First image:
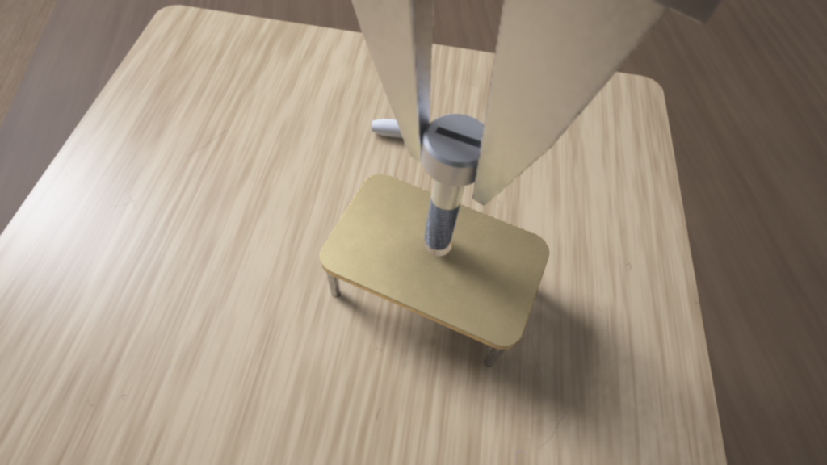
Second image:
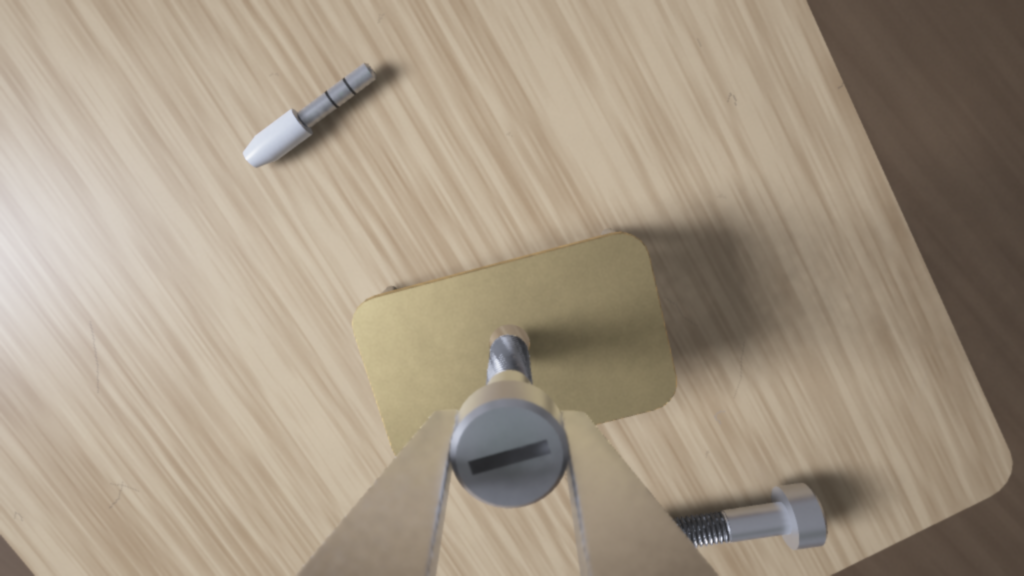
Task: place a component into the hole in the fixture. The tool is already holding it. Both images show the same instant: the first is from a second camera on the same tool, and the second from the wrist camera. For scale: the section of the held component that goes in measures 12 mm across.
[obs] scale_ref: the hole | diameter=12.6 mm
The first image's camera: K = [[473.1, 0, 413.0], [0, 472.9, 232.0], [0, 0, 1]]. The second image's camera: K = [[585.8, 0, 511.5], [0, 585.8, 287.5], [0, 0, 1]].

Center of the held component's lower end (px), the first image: (437, 239)
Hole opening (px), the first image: (437, 243)
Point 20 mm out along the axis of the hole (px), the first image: (442, 220)
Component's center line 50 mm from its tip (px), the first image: (452, 168)
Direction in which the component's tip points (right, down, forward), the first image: [-0.06, 0.51, 0.86]
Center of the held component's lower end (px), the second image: (509, 352)
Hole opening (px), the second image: (509, 344)
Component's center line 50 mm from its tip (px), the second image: (509, 421)
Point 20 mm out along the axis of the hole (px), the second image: (509, 364)
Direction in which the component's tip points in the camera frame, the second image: [0.00, -0.19, 0.98]
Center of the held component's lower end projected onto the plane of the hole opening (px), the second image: (509, 347)
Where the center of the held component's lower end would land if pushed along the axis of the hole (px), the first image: (436, 245)
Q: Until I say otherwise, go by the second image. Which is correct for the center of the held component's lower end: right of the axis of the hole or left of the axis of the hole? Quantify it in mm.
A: 0 mm
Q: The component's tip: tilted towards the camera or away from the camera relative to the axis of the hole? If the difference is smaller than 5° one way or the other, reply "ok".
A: ok
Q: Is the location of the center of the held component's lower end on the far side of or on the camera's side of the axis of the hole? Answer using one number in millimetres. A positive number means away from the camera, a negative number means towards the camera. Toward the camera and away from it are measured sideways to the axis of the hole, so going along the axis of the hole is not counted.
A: +1
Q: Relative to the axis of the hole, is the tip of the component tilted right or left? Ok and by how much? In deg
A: 0°
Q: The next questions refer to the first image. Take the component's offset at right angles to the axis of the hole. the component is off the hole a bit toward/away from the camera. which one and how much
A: toward, 1 mm
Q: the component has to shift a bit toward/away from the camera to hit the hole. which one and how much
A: away, 1 mm
